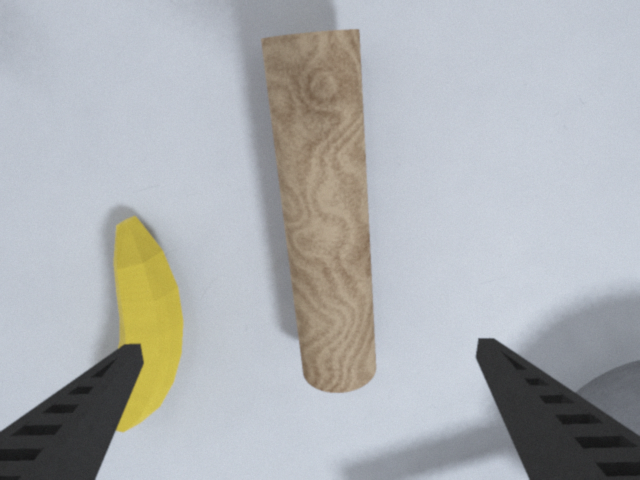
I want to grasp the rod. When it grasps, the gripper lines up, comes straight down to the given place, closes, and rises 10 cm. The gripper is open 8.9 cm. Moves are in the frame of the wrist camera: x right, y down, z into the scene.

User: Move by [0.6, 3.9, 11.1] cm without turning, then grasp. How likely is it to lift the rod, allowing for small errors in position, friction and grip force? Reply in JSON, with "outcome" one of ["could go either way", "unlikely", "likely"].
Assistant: {"outcome": "could go either way"}
